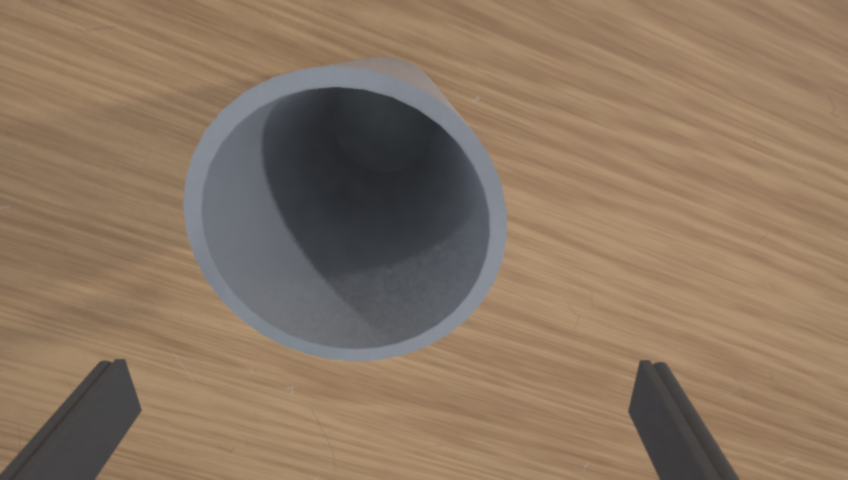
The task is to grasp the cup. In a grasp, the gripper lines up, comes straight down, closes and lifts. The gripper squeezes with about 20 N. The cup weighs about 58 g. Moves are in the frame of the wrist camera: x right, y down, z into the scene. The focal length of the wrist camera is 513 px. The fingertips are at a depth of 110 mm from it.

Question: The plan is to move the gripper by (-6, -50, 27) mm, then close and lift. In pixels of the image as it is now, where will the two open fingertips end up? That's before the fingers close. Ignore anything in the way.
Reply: (168, 169) and (568, 168)

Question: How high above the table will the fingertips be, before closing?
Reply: 64 mm

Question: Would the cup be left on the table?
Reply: No
